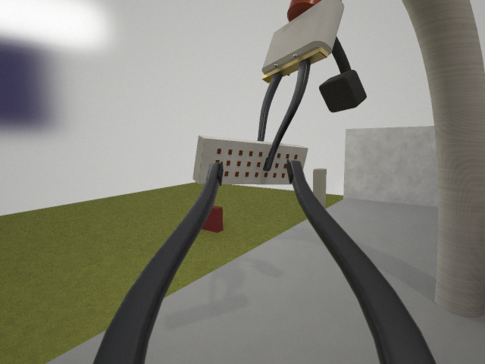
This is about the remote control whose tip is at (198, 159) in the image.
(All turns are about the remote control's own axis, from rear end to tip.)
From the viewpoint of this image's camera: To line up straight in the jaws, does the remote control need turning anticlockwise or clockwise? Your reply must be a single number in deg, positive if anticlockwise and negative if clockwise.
17.0
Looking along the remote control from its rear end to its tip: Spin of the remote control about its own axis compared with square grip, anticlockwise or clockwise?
Anticlockwise
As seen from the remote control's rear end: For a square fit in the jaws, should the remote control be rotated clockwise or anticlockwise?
Clockwise
